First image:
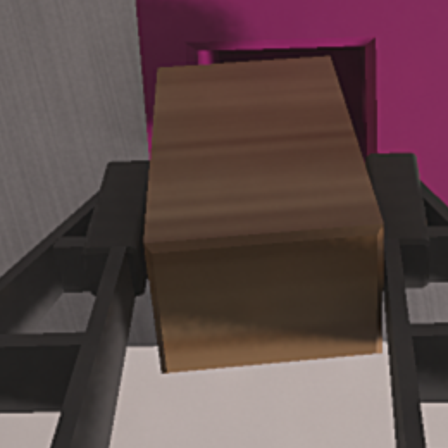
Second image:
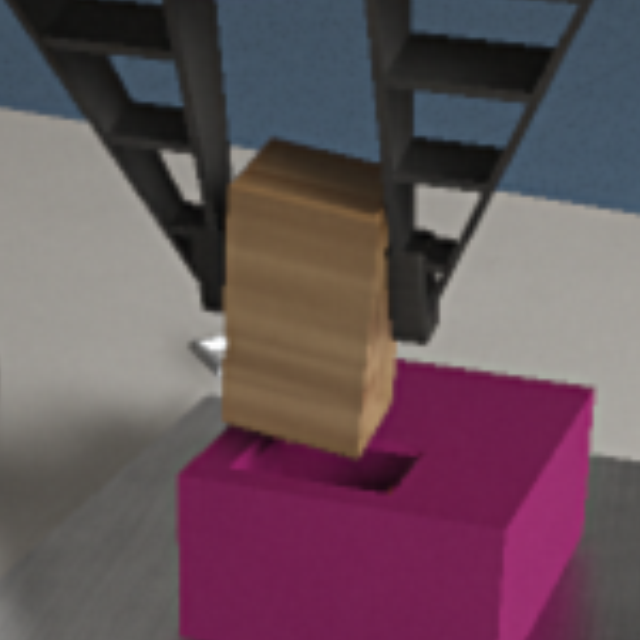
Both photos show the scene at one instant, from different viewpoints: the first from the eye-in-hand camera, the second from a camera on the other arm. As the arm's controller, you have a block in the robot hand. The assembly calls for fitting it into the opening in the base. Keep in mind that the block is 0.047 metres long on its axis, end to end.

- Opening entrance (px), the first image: x=283, y=109
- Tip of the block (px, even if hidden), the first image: x=247, y=113
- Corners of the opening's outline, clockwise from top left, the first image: x=195, y=52, x=365, y=47, x=367, y=163, x=204, y=168
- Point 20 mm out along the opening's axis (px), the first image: x=275, y=145
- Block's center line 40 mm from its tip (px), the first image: x=265, y=270
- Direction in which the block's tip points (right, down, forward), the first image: [-0.11, -0.48, 0.87]
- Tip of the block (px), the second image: x=306, y=415
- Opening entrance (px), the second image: x=330, y=456
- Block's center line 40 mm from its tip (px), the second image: x=320, y=212
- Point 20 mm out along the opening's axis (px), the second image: x=332, y=347
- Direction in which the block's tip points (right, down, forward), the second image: [-0.08, 0.74, 0.66]
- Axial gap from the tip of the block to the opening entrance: 6.5 mm
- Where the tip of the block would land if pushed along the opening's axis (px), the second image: x=306, y=450
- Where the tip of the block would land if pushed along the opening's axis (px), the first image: x=251, y=103

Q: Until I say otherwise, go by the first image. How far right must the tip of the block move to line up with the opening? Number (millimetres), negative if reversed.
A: 4.9

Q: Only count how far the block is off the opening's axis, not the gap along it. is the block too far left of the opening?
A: yes

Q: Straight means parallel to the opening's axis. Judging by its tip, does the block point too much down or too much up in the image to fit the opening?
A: up

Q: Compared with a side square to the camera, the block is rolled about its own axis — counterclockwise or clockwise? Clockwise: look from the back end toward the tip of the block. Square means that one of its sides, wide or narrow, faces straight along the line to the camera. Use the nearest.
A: Clockwise

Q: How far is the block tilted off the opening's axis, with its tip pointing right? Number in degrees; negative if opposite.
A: -7

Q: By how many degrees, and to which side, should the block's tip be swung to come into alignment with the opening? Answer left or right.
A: 7 degrees, right

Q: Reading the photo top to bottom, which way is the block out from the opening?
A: Toward the top

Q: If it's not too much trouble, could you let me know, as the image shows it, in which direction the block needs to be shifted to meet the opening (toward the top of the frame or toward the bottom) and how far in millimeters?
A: Toward the bottom of the frame, 0.9 mm

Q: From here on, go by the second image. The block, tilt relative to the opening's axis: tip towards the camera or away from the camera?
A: Away

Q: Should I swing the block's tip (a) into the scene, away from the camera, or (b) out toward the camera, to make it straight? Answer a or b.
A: b
